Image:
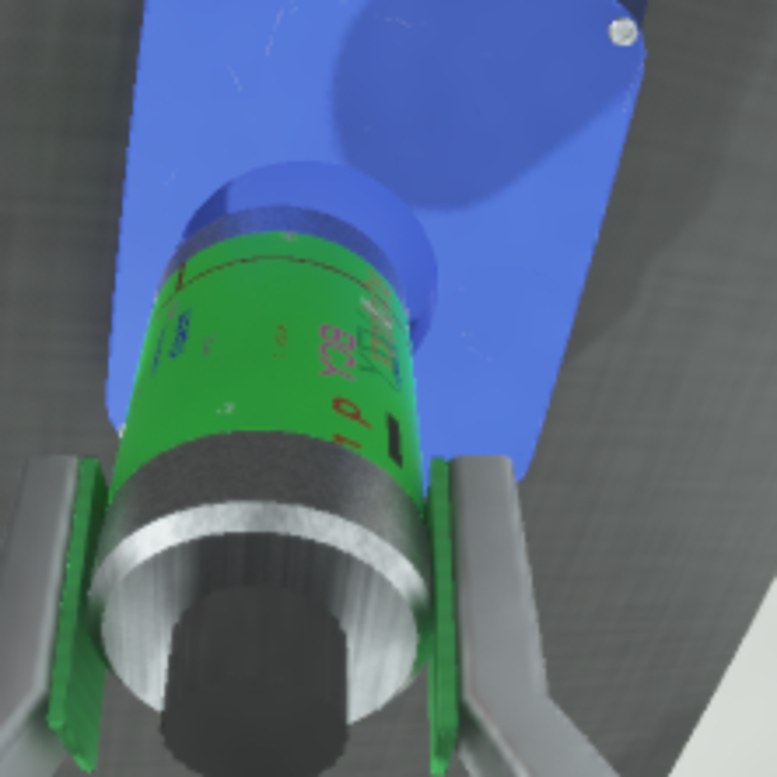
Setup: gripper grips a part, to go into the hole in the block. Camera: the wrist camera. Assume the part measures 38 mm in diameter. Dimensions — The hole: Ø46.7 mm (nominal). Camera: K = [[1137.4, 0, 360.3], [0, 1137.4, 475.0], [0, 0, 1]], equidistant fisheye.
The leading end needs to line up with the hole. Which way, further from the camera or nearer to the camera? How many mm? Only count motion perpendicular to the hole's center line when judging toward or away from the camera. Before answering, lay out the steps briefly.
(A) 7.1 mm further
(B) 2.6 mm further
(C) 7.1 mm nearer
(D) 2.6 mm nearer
Leading end at (280, 310), hole at (304, 288)
Gap along the axis ≈ 25.4 mm
Pushed straight in, it lands at (290, 248)
Its miss has a component of 37.5 px nearer to the camera
Scale that way ≈ 5.31 px/mm
Offset = 37.5 / 5.31 = 7.1 mm
Final answer: A
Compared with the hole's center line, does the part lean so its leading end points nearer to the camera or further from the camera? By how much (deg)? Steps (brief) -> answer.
Leading end at (280, 310)
50 mm back along its center line: (265, 540)
If it were straight, that would be at (254, 496)
The difference has a component of 44.4 px further from the camera
At about 7.04 px/mm, that's 44.4 / 7.04 = 6.3 mm
Its back end leans asin(6.3 / 50) = 7° that way, so its leading end points nearer to the camera
Final answer: nearer, 7 deg
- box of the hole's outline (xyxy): [172, 160, 437, 404]
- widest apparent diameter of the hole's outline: 266 px
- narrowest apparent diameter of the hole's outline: 242 px
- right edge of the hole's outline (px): (436, 305)
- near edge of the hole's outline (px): (321, 162)
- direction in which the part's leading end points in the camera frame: [-0.02, -0.65, 0.76]
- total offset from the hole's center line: 7.8 mm
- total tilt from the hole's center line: 8 deg
